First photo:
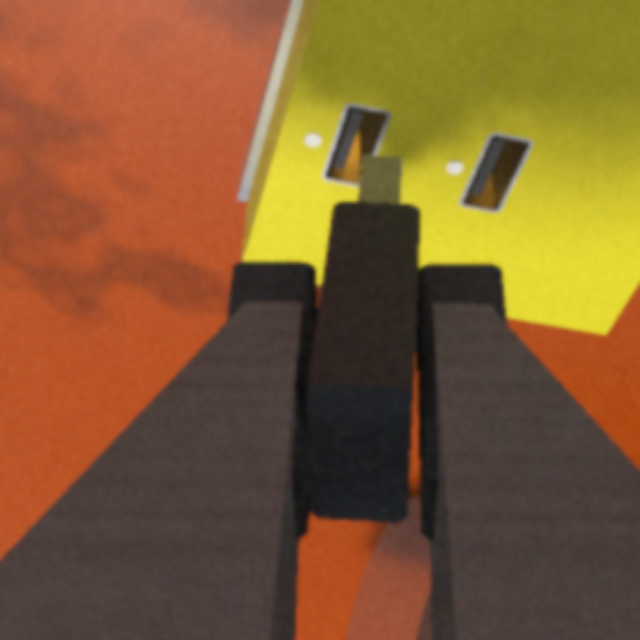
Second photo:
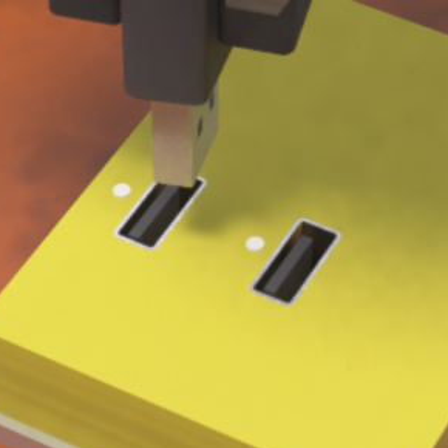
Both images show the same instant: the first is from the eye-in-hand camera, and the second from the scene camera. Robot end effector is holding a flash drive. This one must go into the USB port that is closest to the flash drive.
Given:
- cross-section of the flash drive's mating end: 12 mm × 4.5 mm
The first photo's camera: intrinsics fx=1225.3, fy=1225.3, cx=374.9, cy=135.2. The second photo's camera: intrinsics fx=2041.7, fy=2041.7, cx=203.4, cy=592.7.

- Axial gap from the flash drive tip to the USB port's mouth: 9 mm
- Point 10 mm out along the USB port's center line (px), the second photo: (159, 143)
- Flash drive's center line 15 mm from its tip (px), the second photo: (184, 36)
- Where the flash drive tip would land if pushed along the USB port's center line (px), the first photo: (381, 145)

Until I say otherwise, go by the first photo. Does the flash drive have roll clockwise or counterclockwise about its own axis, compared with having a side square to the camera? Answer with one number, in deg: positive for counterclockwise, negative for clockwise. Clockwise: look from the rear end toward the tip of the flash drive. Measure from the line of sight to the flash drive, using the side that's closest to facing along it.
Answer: 3
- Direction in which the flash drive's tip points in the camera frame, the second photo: [0.01, 0.69, 0.72]

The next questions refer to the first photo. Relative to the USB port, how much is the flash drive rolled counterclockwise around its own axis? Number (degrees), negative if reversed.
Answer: 14

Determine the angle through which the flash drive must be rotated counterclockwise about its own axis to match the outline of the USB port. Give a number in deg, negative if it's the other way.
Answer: -14
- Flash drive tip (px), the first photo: (381, 197)

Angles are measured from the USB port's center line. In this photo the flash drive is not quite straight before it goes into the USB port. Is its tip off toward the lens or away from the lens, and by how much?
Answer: Away from the lens, 9°

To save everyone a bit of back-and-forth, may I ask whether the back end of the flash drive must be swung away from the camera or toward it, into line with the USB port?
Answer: Away
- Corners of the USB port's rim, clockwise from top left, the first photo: (348, 105), (388, 113), (361, 185), (324, 178)
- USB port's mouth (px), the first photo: (355, 146)

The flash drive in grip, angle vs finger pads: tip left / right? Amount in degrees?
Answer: Right, 3 degrees
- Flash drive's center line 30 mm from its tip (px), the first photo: (364, 389)
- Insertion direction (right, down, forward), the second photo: [0.00, 0.57, 0.82]
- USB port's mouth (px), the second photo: (160, 207)
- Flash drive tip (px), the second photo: (186, 155)

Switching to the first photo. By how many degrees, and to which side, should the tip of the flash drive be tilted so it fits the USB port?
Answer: 3° to the left

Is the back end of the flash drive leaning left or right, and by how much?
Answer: Left, 3°
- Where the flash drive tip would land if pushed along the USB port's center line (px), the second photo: (187, 211)
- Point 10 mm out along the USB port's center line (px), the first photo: (354, 207)

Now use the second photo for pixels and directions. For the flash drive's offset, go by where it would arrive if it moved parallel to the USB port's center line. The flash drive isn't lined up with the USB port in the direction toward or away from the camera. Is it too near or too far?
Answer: Too near

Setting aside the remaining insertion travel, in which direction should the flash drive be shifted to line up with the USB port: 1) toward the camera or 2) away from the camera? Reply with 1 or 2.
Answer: 2
